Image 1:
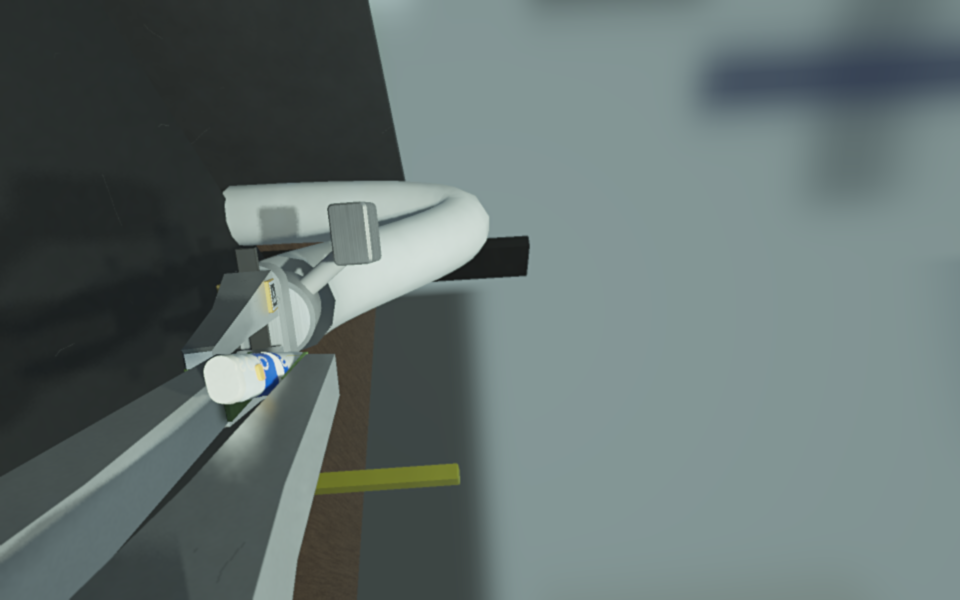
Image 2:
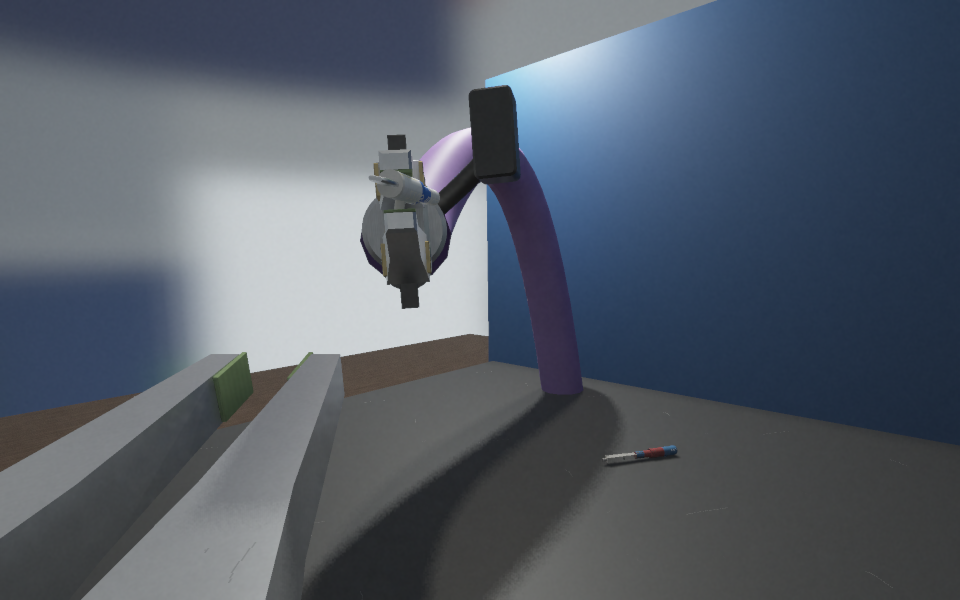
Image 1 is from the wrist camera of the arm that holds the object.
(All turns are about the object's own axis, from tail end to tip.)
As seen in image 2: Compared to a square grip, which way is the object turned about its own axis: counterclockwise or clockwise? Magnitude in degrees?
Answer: clockwise, 16°

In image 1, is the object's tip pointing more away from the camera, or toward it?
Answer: away

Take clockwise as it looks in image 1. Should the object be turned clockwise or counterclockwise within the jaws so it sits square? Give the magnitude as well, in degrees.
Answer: clockwise, 16°
